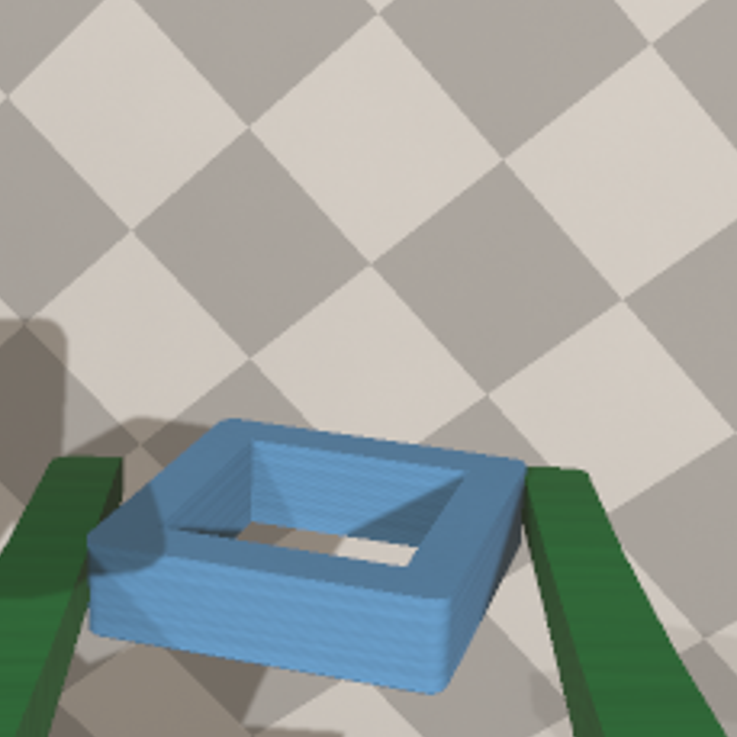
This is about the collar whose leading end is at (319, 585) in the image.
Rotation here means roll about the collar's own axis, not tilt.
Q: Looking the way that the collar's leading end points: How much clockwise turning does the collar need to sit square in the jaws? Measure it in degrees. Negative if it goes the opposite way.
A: -18.1
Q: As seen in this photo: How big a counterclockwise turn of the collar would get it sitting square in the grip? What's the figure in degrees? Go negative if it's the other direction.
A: 18.1
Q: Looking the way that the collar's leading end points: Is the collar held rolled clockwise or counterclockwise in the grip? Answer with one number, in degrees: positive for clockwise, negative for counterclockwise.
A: 18.1
